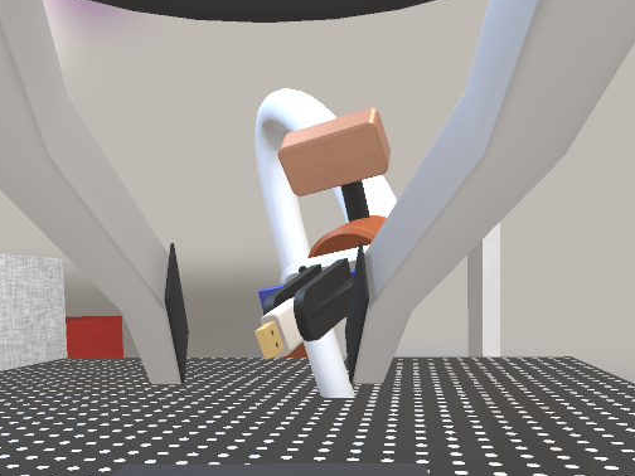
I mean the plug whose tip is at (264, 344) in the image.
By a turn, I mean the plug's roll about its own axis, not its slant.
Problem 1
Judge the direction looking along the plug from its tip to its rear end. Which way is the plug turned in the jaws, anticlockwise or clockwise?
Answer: anticlockwise
